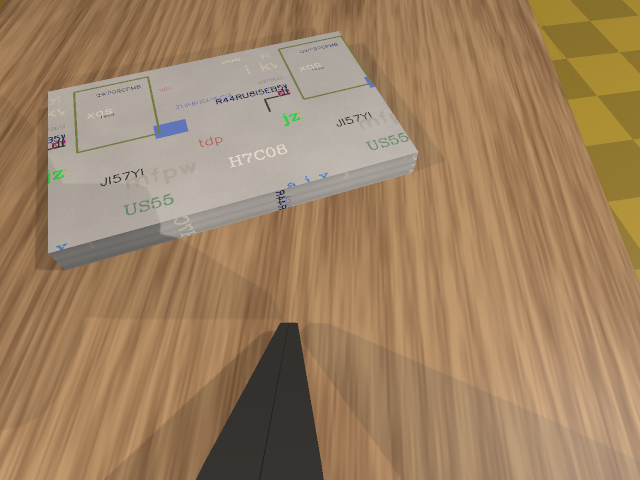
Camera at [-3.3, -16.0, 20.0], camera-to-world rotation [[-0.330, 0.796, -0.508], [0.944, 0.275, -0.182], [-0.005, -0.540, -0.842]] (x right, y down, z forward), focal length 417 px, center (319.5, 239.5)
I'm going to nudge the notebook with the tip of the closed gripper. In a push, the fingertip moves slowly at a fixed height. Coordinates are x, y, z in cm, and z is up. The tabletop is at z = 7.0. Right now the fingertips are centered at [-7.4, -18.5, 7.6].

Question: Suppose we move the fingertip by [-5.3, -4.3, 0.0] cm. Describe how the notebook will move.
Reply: It slides along with almost no turn.
